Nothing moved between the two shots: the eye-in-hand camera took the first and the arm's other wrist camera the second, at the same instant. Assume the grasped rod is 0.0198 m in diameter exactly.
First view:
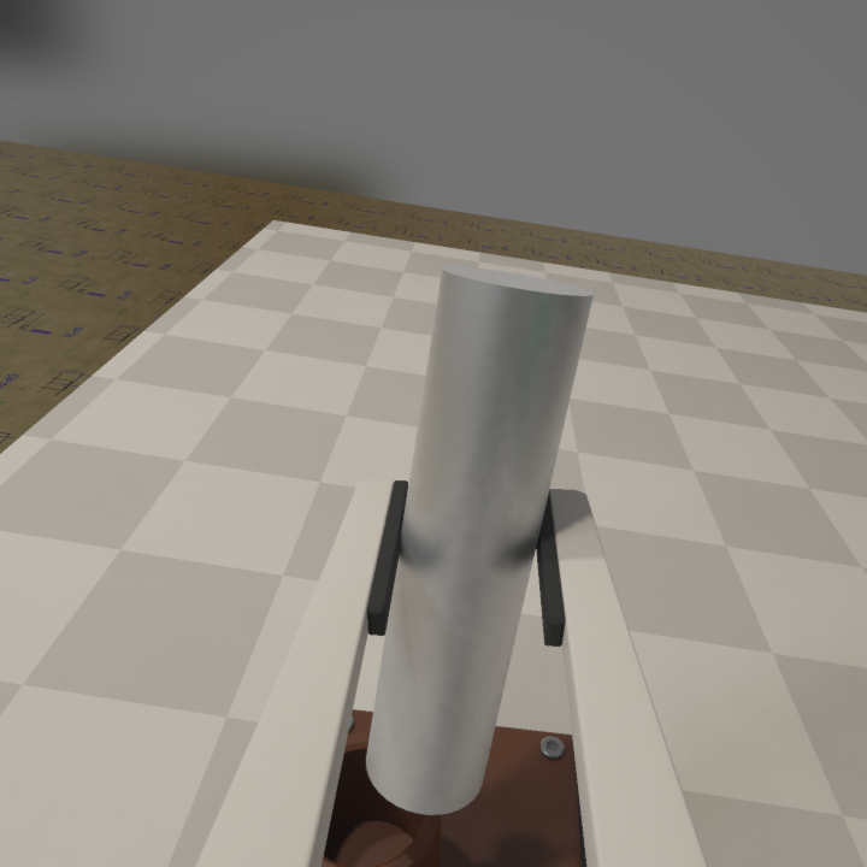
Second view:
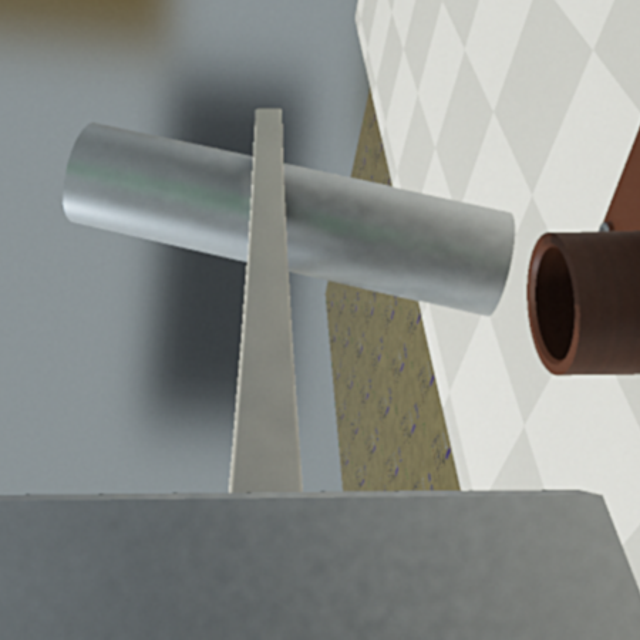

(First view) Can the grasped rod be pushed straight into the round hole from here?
No. Tilt the grasped rod's tail end 9 degrees left and 11 degrees closer to the camera, pivoting on its tip. Shift the grasped rod 10.6 mm left and 2.0 mm farther from the camera. Then slide it straight in.
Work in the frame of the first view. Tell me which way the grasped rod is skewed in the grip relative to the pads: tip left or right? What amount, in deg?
Left, 7 degrees
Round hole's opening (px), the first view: (364, 800)
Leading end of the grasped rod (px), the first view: (425, 764)
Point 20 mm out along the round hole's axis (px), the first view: (359, 727)
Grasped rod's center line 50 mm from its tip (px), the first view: (476, 492)
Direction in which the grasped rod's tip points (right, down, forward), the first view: [-0.15, 0.93, 0.32]
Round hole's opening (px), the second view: (550, 303)
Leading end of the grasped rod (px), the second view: (497, 264)
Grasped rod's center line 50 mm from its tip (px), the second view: (235, 206)
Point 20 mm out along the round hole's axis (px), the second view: (447, 304)
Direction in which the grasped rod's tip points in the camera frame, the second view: [0.97, 0.22, -0.09]
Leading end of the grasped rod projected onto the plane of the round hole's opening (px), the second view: (564, 263)
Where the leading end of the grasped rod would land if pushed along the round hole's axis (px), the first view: (424, 807)
